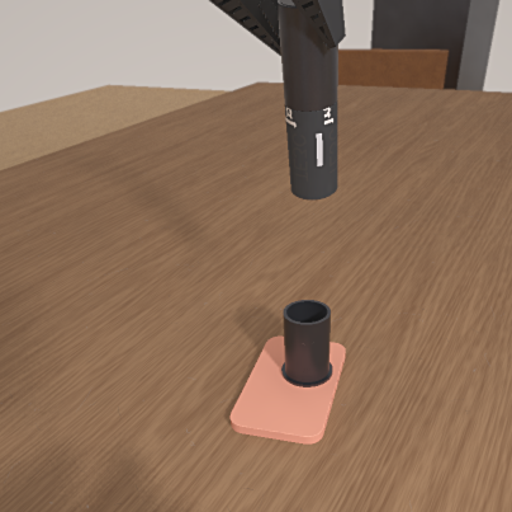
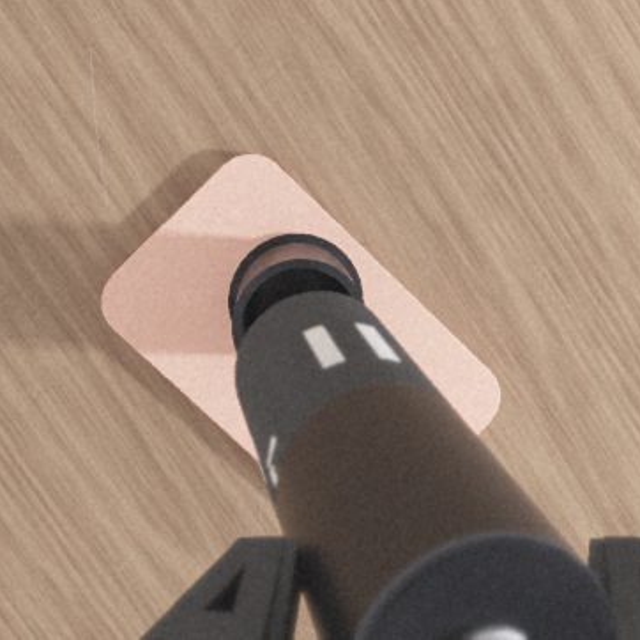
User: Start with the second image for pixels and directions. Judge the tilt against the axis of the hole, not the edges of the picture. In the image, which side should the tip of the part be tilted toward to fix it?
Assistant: Right

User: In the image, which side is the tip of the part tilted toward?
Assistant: Left

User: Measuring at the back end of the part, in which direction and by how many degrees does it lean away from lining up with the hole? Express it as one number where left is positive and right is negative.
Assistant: -8°

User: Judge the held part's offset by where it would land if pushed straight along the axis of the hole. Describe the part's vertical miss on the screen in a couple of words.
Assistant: Too far up

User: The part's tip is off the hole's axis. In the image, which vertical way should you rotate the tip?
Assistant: Down

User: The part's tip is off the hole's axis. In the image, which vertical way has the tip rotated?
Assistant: Up

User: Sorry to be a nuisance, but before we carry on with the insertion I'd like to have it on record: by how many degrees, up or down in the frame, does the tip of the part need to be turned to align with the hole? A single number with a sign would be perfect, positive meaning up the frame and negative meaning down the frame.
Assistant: -8°
